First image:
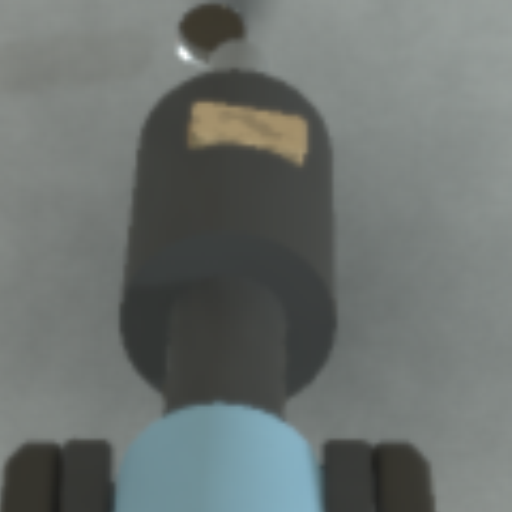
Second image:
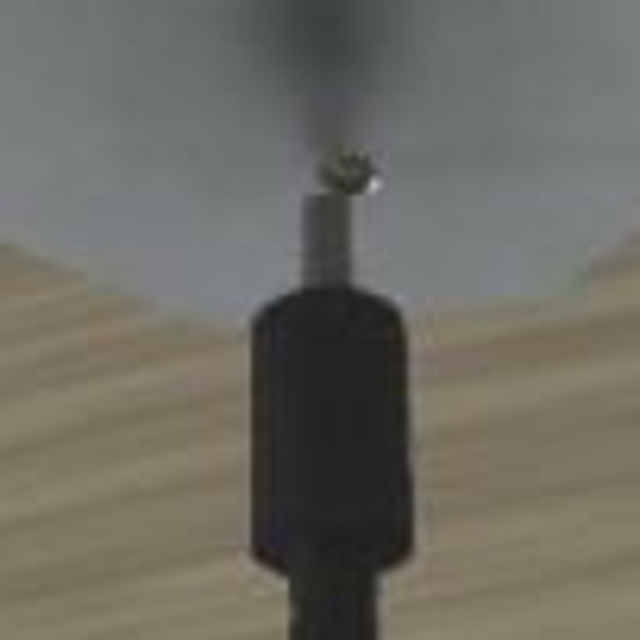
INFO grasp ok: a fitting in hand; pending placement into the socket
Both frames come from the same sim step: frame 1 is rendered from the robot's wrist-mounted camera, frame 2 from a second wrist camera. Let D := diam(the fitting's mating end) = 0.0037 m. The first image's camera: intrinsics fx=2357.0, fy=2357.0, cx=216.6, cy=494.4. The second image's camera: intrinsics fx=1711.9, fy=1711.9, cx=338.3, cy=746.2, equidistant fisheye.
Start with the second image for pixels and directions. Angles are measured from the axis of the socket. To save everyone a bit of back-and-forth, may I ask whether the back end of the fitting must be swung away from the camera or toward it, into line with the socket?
Toward

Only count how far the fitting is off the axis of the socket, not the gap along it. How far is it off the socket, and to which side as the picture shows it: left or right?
2 mm to the left

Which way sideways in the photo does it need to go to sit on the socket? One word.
right

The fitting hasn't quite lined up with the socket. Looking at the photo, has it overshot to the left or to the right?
It has overshot to the left.
